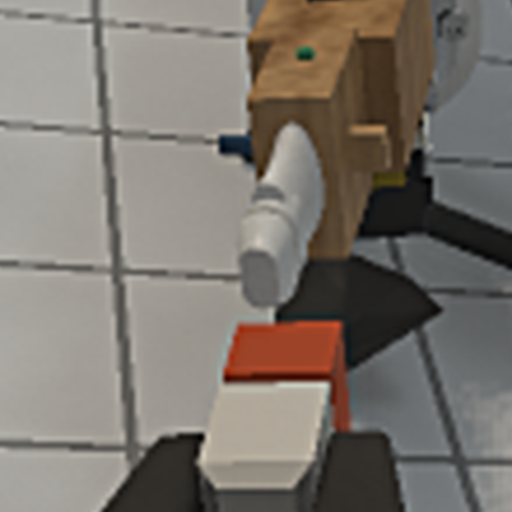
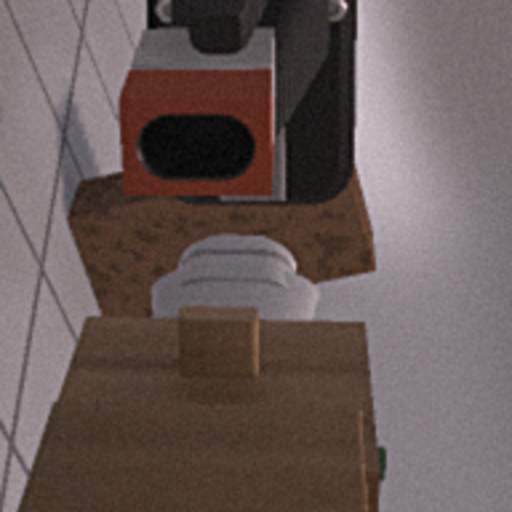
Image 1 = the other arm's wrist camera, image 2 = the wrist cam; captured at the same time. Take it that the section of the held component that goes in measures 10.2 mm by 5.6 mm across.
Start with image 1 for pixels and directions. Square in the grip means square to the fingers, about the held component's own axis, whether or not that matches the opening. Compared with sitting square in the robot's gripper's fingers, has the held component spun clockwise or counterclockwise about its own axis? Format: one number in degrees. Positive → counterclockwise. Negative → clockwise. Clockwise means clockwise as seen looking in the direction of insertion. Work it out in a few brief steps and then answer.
Across its tip, its midline runs from (240, 279) to (278, 278)
Square in the fingers, that would run from (240, 279) to (278, 278)
So it's rolled about 0°
Answer: 0
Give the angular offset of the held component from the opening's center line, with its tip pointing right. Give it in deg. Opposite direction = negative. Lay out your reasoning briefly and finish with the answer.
Tip at (259, 279)
50 mm back along its center line: (340, 73)
If it were straight, that would be at (316, 72)
The difference has a component of 23.3 px right
At about 8.15 px/mm, that's 23.3 / 8.15 = 2.9 mm
Its rear end leans asin(2.9 / 50) = 3° that way, so its tip points left
Answer: -3
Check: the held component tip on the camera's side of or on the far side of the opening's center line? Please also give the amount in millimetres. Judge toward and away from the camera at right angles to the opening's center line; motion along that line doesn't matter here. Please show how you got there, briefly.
Image 1: tip at (259, 279), opening at (296, 386)
Image 2: tip at (239, 255), opening at (195, 148)
Let g be the gap along the axis, d the offset away from image 1's camera, and s the offset to the right in image 1
s ≈ -6.1 mm
In image 1 it looks 9.8 mm out along the axis: 0.57 g - 0.82 d - 0.02 s = 9.8
In image 2 it looks 8.6 mm out along the axis: 0.39 g + 0.45 d - 0.8 s = 8.6
Solving: g = 12.9 mm, d = -2.9 mm
Answer: Camera's side, 2.9 mm
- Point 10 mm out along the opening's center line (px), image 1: (308, 331)
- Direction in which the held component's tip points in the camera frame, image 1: [-0.09, 0.49, -0.87]
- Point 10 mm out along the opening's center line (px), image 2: (187, 191)
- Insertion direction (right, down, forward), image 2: [0.04, -0.37, 0.93]
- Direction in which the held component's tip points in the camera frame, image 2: [0.04, -0.31, 0.95]
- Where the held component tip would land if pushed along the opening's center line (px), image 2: (244, 195)
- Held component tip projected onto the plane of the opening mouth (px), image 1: (240, 347)
